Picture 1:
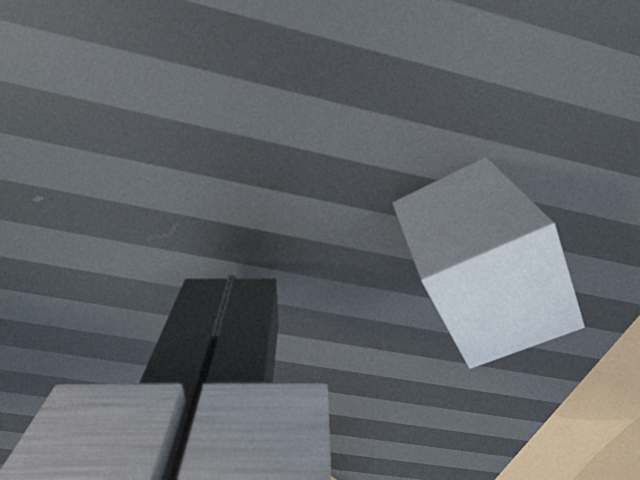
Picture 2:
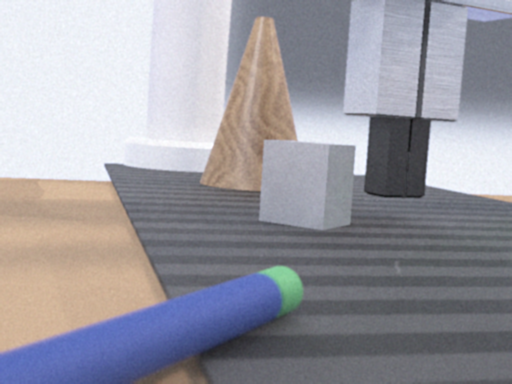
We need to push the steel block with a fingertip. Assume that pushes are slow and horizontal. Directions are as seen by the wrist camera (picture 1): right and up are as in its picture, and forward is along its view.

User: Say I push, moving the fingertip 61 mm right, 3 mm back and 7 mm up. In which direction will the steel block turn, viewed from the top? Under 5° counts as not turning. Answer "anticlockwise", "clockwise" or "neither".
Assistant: anticlockwise
